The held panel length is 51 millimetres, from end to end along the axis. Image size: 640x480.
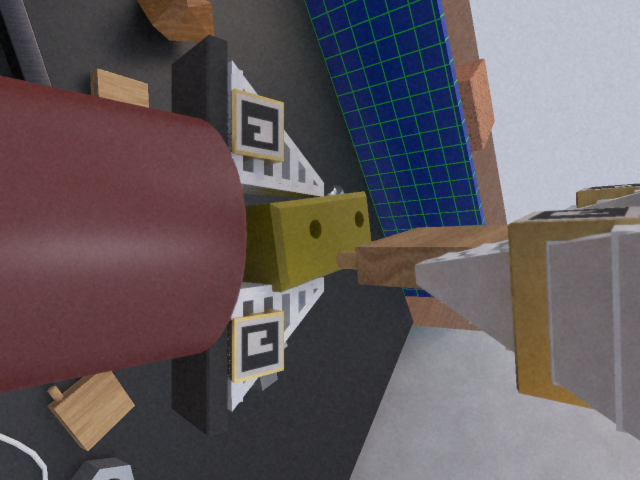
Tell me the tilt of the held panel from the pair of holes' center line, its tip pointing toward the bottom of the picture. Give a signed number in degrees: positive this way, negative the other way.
-1

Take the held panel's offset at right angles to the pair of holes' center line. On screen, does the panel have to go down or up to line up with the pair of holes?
Up

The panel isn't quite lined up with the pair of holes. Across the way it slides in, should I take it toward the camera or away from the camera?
toward

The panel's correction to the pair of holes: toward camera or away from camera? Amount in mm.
Toward camera, 2 mm.

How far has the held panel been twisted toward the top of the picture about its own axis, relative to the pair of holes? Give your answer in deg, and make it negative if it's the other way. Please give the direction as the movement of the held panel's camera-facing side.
0

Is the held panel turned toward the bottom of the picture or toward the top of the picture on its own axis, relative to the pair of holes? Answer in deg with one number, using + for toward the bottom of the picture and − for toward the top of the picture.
0

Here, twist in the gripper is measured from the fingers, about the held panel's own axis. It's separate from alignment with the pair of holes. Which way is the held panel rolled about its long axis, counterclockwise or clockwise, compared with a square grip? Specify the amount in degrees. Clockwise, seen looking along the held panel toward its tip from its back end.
0°

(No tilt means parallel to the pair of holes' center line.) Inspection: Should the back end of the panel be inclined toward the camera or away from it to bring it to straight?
The back end should be inclined 2° away from the camera.

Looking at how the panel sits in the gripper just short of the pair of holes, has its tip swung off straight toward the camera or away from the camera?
Its tip has swung 2° away from the camera.
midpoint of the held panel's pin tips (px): [363, 252]
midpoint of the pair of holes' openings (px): [339, 223]
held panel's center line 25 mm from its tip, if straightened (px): [436, 251]
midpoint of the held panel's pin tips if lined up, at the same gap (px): [359, 222]
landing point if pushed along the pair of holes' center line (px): [343, 252]
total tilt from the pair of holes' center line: 2°
